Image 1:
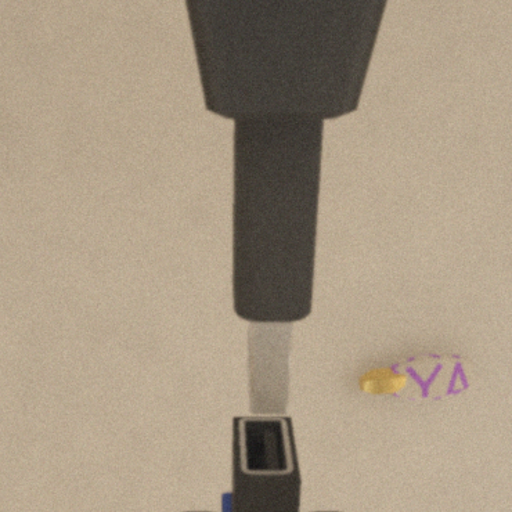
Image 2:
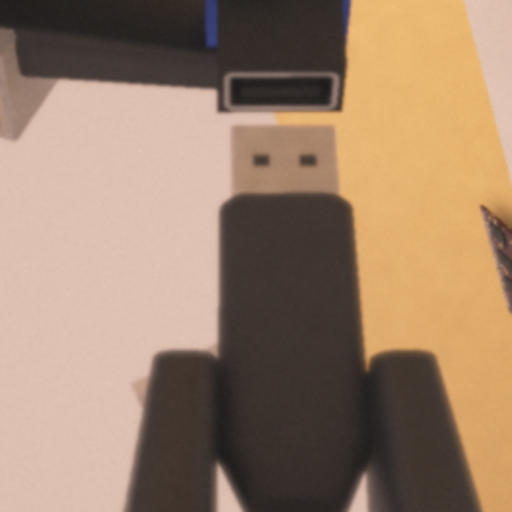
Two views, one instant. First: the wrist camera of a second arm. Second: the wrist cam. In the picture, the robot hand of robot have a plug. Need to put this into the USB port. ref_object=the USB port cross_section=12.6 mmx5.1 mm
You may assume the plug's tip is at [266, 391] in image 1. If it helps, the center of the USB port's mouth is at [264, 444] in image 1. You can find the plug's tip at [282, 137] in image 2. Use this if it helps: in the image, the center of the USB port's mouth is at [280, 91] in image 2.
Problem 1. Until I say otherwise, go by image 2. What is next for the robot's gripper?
It's lined up and straight, so slide it straight in.
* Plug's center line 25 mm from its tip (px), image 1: [274, 183]
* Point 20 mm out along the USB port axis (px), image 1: [270, 295]
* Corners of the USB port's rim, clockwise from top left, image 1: [243, 420], [281, 420], [288, 471], [246, 471]
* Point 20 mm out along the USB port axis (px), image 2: [285, 219]
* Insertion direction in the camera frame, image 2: [0.01, -0.81, 0.59]
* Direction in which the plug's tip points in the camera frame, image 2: [0.01, -0.81, 0.59]
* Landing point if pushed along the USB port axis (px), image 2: [280, 91]
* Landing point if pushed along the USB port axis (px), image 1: [264, 444]
